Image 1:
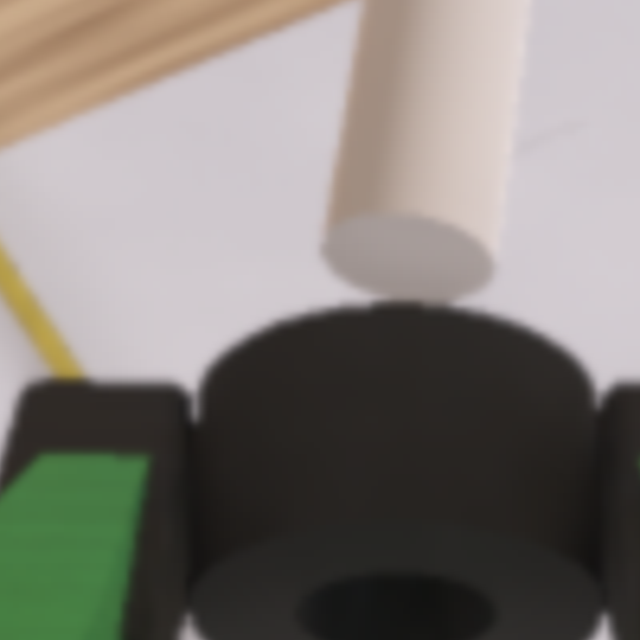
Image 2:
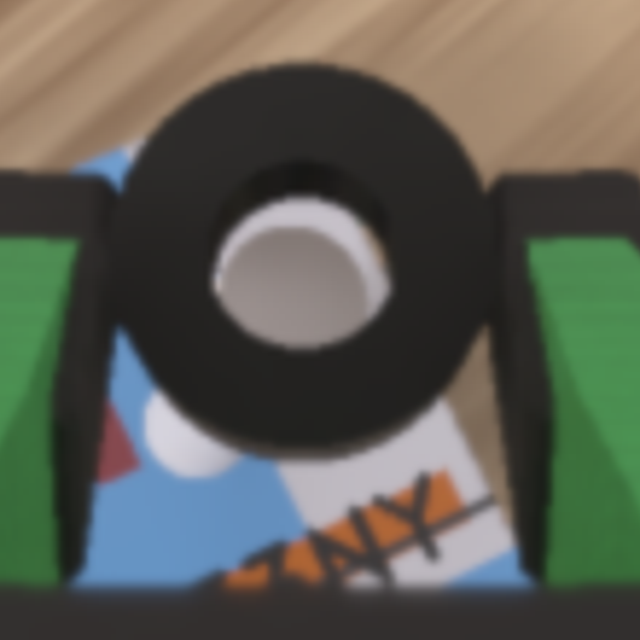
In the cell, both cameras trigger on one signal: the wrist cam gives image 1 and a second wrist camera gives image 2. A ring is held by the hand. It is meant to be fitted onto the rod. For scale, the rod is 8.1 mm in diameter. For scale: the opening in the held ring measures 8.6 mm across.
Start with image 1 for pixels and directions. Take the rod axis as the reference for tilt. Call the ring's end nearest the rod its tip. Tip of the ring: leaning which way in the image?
Left

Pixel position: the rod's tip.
(407, 259)

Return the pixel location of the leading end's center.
(396, 402)

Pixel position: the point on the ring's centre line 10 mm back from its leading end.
(396, 608)

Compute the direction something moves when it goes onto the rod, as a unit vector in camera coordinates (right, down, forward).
[0.13, -0.85, 0.51]

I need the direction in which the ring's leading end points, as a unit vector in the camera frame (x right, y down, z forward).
[0.00, -0.84, 0.54]

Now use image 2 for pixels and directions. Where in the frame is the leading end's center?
(302, 285)

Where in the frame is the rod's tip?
(292, 300)

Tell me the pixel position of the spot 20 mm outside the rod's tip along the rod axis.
(349, 226)

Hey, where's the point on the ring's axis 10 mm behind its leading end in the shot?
(302, 254)

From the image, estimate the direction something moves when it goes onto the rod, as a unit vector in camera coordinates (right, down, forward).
[-0.13, 0.27, 0.95]

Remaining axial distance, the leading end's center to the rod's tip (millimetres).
8 mm

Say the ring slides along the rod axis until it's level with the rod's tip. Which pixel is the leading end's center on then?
(283, 310)

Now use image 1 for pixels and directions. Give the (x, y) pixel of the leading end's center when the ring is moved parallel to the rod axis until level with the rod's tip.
(418, 255)

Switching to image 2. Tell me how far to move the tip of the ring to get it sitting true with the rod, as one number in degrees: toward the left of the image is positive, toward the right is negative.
7°

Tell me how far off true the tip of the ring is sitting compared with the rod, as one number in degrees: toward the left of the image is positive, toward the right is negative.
-7°

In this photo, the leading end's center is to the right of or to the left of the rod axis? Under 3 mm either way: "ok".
ok
